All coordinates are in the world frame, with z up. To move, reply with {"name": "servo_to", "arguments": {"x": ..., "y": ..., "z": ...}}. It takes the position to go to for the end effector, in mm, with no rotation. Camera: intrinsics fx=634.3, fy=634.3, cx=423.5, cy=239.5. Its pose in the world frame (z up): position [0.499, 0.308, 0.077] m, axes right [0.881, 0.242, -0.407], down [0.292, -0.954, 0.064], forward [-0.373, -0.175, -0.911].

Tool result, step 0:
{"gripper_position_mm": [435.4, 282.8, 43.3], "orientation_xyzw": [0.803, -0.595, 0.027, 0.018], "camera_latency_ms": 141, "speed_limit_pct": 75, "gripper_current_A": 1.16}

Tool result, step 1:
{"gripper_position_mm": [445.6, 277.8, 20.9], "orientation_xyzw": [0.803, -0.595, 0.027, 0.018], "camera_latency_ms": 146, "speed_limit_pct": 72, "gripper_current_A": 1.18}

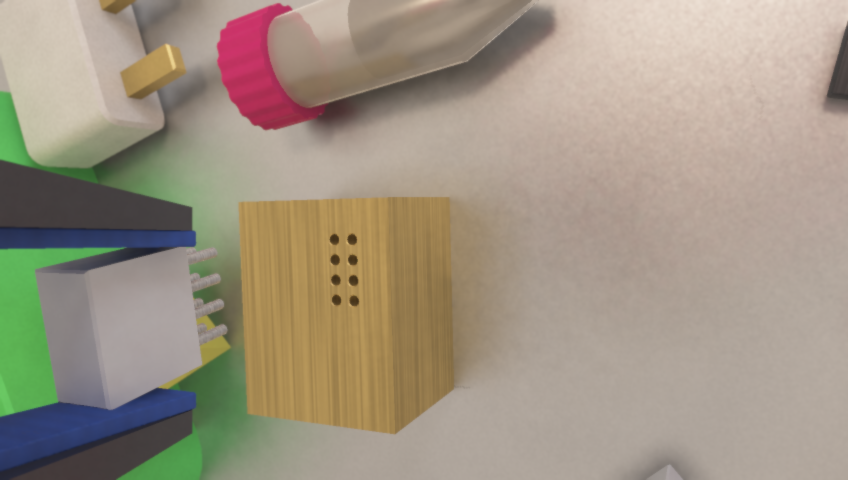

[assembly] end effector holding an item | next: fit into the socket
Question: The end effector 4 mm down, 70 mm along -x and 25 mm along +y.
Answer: {"name": "servo_to", "arguments": {"x": 375.6, "y": 302.8, "z": 16.9}}
